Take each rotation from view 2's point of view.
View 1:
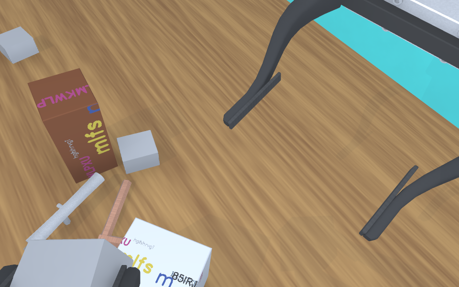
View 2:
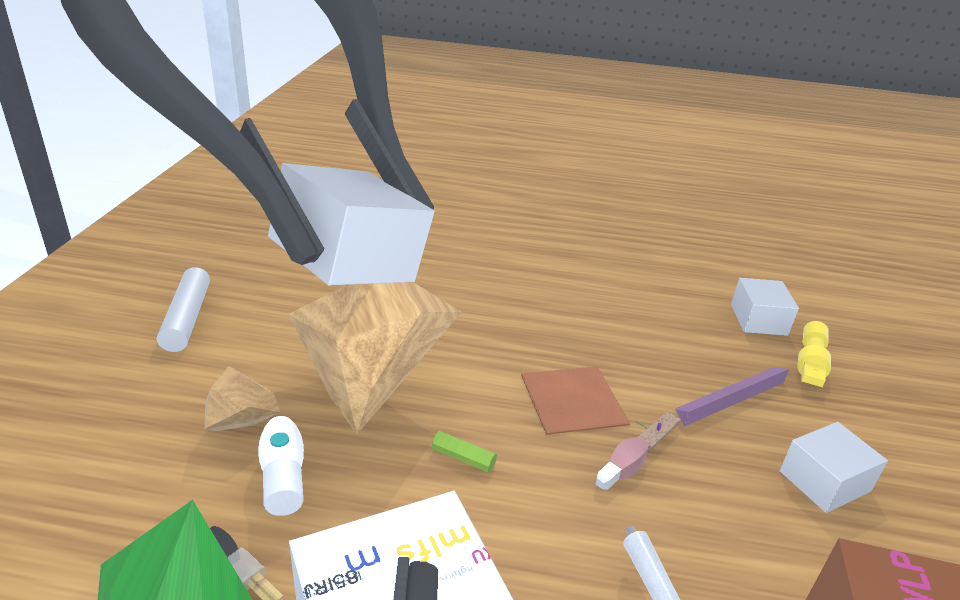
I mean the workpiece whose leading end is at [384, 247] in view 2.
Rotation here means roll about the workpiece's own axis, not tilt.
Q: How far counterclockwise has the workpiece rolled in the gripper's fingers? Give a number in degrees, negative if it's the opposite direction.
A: -16
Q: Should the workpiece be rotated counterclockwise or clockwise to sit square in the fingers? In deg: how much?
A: Counterclockwise, 16°
